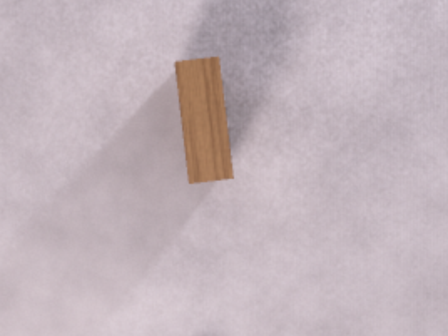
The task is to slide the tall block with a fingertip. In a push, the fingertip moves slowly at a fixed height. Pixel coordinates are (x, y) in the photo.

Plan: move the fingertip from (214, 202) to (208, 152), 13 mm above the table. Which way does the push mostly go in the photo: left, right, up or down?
up

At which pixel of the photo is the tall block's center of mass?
(203, 118)

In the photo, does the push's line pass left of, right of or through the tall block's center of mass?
Through it

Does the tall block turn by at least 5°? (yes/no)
no
